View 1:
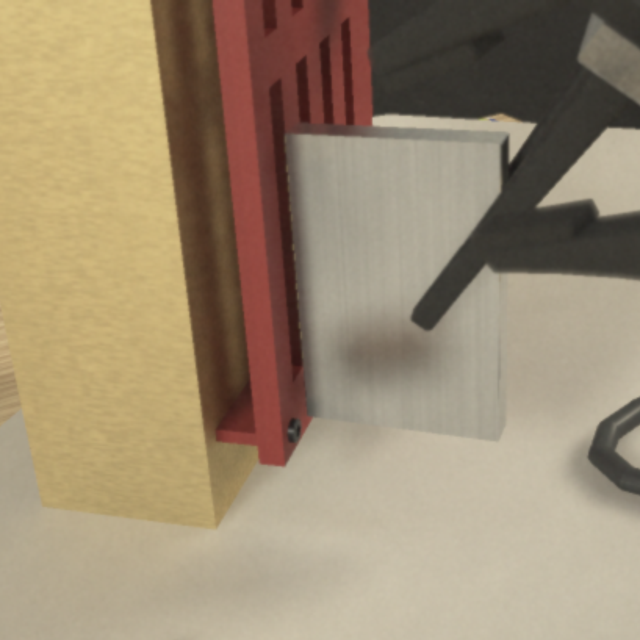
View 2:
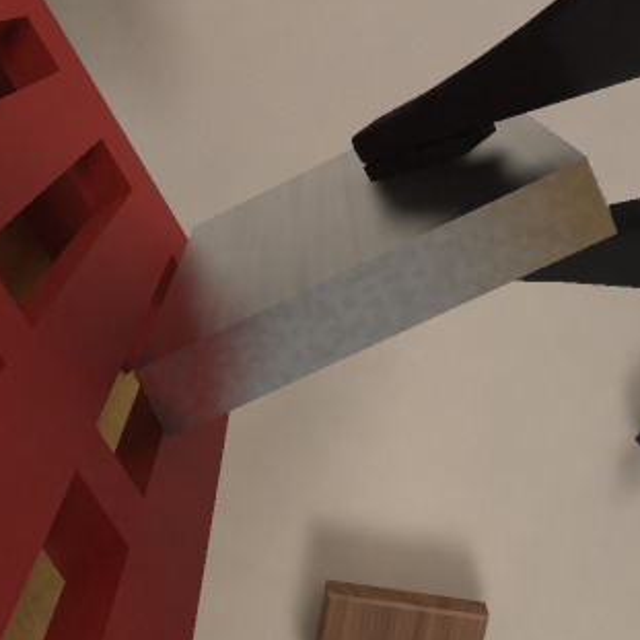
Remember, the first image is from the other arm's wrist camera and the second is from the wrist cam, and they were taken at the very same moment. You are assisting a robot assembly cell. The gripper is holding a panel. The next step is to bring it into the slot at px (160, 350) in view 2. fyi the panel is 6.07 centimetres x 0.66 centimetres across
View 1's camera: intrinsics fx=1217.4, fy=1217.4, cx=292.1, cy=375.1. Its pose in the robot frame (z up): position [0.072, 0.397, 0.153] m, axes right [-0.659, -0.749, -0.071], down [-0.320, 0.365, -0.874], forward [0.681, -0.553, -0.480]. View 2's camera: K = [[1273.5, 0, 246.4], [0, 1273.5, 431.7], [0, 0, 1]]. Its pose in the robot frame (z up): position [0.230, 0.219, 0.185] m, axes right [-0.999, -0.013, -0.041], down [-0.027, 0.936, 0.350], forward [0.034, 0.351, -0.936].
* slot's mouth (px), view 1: (287, 237)

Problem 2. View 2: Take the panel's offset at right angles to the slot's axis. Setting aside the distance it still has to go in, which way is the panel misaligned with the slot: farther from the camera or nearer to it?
Farther

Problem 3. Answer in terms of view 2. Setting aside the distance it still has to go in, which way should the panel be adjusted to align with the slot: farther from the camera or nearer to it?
Nearer
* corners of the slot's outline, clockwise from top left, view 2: (171, 253), (201, 302), (144, 499), (95, 425)
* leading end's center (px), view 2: (183, 311)

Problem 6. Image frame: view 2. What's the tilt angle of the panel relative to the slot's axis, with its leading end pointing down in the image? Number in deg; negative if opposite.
-4

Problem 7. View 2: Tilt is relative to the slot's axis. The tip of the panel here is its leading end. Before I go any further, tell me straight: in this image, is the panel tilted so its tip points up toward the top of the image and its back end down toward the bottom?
Yes

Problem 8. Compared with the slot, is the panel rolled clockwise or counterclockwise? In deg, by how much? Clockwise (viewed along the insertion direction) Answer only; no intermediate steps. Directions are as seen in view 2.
0°
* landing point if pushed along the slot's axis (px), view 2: (165, 321)
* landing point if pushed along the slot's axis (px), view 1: (291, 276)
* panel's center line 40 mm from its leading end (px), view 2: (534, 143)

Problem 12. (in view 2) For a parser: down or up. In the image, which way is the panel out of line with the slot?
up

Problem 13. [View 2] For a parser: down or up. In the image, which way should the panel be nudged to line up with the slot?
down
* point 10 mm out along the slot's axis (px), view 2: (246, 302)
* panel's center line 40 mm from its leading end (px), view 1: (501, 294)
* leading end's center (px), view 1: (302, 276)
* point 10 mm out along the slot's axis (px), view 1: (336, 240)

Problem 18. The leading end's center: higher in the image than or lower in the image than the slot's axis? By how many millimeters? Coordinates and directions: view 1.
lower, 7 mm

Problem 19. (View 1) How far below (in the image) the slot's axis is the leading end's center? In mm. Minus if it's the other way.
7
